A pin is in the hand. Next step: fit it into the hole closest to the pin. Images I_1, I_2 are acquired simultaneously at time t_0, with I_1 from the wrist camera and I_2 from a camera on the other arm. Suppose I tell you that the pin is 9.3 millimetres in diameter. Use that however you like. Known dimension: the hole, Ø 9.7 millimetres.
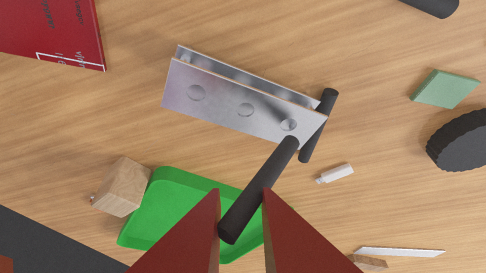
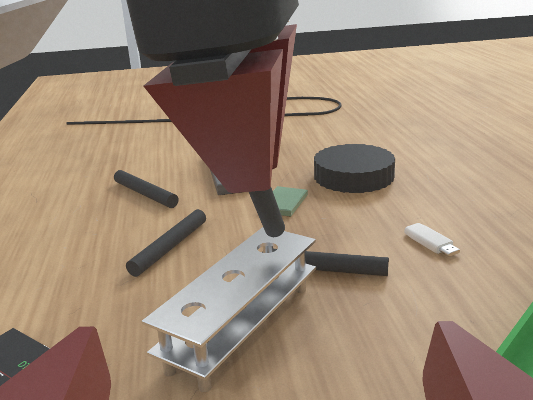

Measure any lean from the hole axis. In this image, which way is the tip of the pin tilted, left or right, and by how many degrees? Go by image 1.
Right, 30 degrees
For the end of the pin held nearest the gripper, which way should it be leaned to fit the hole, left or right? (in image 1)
right
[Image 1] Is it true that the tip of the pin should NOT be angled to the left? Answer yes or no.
no
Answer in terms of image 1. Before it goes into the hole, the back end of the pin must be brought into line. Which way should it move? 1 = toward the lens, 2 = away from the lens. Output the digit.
2
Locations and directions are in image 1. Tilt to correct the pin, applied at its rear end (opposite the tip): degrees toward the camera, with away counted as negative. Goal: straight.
-17°
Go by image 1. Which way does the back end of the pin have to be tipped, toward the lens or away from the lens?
Away from the lens
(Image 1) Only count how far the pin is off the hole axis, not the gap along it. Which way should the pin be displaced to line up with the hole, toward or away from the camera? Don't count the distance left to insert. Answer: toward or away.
toward
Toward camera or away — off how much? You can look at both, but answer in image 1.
3.8 mm away from the camera.
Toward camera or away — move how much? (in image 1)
3.8 mm toward the camera.
